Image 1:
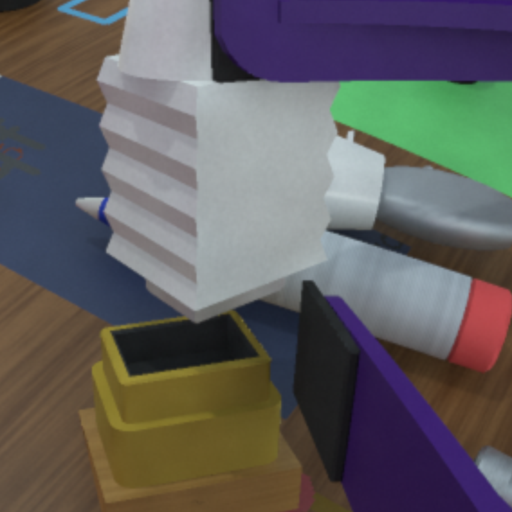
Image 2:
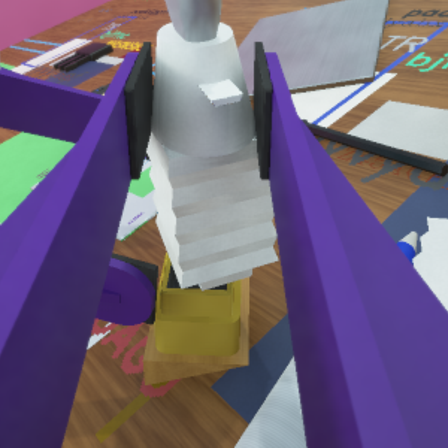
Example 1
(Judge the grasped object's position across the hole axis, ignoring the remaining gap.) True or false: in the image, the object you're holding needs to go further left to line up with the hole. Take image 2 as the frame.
True
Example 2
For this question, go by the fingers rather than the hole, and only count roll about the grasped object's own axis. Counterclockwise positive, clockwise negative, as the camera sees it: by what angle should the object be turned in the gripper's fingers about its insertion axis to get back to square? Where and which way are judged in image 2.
-19°
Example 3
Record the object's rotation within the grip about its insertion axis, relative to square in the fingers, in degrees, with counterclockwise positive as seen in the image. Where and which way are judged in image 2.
+19°
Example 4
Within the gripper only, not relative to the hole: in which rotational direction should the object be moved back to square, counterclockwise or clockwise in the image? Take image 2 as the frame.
Clockwise
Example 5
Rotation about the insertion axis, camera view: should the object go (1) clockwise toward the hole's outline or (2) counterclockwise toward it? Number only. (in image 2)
1
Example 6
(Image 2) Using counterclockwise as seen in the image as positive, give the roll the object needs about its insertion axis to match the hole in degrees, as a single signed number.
-21
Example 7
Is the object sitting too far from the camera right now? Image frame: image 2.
No
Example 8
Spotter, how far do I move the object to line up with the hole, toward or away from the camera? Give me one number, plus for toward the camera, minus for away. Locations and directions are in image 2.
-7.5 mm
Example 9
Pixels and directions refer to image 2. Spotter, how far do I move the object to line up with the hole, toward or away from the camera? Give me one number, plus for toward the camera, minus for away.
-7.5 mm
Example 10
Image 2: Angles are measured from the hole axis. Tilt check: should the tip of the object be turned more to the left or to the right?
left
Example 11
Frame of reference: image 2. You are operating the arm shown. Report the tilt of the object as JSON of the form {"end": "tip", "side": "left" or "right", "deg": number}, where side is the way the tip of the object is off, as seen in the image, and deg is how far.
{"end": "tip", "side": "right", "deg": 4}
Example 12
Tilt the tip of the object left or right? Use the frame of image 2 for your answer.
Left
